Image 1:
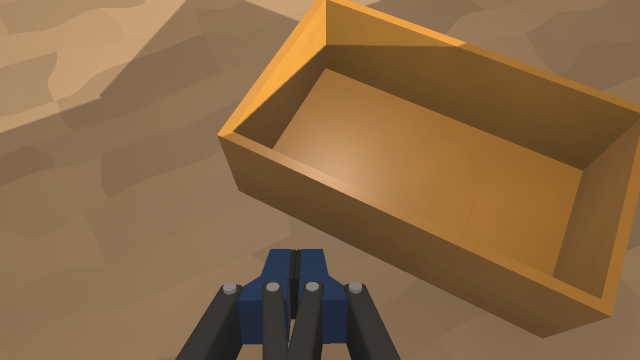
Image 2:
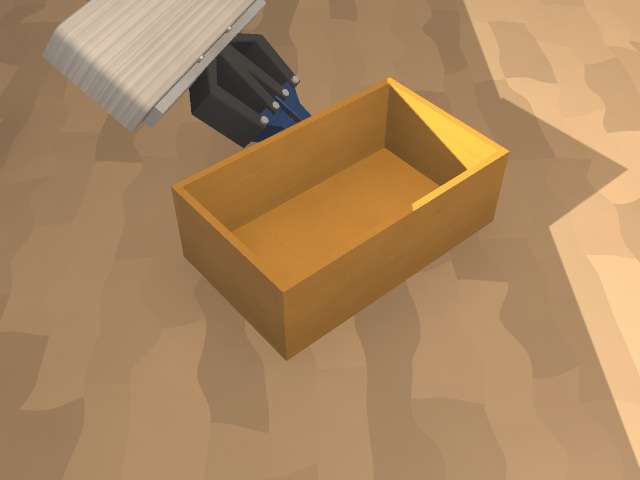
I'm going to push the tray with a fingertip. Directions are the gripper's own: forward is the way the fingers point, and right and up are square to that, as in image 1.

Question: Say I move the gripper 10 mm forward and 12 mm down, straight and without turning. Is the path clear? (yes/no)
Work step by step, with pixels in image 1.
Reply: Path of the gripper's tip: (297, 269) to (298, 279)
Height above the table: 11 mm to -4 mm
After 4 mm, a finger hits the table at (321, 290).
Answer: no

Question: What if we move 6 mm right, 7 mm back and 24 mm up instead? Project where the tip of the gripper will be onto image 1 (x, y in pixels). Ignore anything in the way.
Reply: (310, 229)
